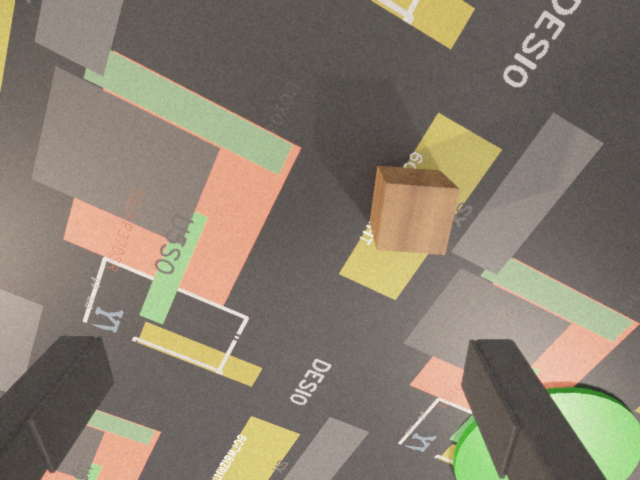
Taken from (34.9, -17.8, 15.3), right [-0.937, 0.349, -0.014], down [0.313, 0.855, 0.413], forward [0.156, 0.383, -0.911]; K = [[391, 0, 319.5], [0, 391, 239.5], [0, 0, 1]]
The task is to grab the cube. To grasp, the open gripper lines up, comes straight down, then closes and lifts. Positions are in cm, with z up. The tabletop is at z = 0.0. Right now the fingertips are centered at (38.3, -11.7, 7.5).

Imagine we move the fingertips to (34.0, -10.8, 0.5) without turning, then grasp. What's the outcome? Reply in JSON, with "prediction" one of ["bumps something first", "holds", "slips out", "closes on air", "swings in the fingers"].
{"prediction": "holds"}

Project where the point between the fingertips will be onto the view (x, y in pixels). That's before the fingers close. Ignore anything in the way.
(406, 229)

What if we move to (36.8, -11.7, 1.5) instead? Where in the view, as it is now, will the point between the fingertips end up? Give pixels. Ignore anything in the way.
(335, 244)

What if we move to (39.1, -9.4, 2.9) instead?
(299, 327)

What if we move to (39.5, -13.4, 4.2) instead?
(240, 259)

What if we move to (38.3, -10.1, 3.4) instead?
(312, 314)
